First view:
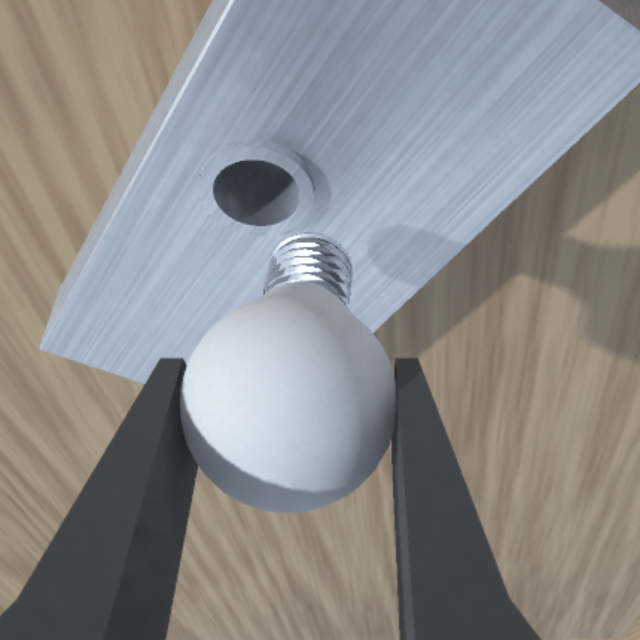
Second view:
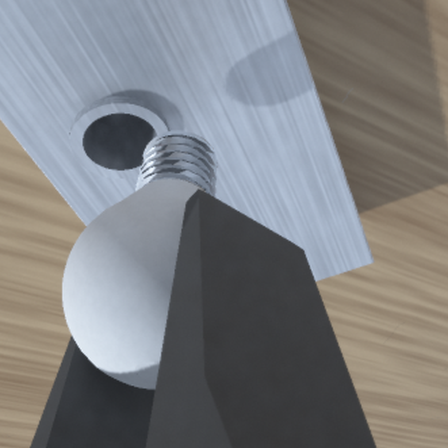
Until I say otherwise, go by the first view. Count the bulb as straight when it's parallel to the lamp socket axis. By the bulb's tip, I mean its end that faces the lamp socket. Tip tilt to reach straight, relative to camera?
9° toward the camera.
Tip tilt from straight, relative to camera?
9° away from the camera.
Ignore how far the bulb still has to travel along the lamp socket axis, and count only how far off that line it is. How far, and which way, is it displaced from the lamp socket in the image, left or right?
8.7 mm right
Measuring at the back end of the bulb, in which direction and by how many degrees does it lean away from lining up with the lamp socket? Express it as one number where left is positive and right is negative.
+4°
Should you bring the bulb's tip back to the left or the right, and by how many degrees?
The left, 4°
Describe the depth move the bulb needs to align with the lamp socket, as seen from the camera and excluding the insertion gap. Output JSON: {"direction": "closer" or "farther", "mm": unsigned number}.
{"direction": "closer", "mm": 4.7}
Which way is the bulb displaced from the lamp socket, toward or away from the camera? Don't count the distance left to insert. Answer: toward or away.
away
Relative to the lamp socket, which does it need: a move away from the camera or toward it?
toward
